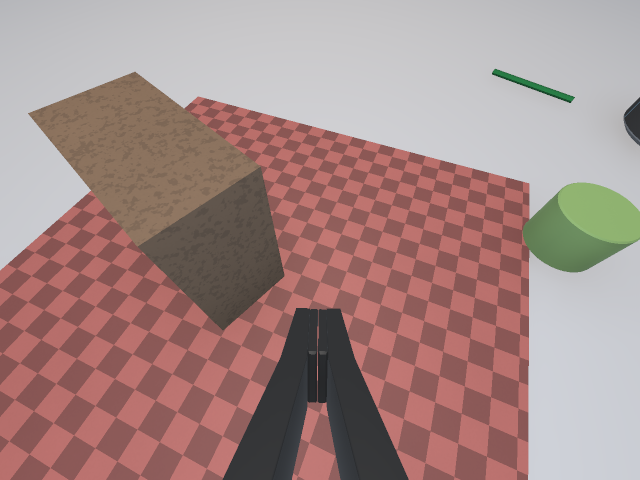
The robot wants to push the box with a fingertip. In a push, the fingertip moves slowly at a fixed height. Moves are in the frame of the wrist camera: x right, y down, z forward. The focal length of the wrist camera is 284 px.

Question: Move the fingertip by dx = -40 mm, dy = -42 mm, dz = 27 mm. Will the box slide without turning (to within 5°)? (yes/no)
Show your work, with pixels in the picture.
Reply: The push goes from (318, 331) to (220, 206).
In the picture, it goes mostly up.
The center of mass is at (182, 211). Projected to the push's height, it's at (169, 191).
The push's line passes right of the center of mass.
Pushing up, right of the center of mass, turns it counterclockwise.
Answer: no

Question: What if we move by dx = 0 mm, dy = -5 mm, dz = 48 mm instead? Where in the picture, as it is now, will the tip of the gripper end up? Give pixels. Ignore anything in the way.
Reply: (318, 287)

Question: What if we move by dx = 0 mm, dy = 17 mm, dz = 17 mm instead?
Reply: (318, 361)

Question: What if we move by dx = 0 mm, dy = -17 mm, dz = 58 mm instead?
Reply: (318, 261)
